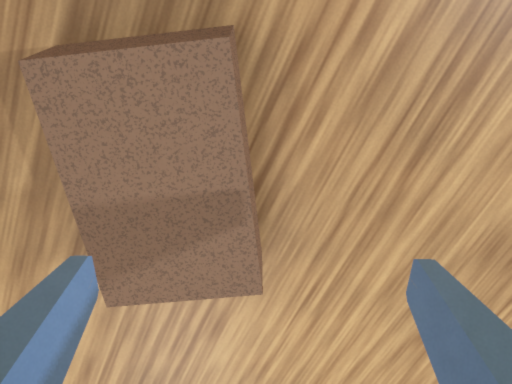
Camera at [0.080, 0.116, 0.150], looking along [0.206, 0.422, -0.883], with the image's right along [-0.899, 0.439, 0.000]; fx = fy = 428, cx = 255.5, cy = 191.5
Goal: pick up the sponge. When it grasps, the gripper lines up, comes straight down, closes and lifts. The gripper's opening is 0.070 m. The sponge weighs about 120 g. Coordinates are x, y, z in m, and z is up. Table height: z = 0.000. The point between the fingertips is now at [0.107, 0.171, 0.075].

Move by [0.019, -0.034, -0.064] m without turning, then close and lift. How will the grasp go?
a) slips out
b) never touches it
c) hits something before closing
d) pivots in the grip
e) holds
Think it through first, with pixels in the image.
Open fingertips: [49, 95] and [261, 98]
Their height above the table: 0.011 m
Way in: clear.
The fingers overlap it by 0.015 m from their tips.
Width at the pads: 0.061 m
Once gripped, the pads press on it about 5° from head-on.
Weight: about 120 g
Center of mass: [165, 177], 0.029 m horizontally from the middle of where it's gripped
The pads can hold that.
Answer: e

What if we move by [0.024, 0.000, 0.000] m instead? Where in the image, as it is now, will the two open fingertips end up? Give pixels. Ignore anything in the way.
[10, 308] and [309, 311]

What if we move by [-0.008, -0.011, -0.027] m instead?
[128, 167] and [394, 170]

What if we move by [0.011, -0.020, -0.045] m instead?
[74, 143] and [307, 145]
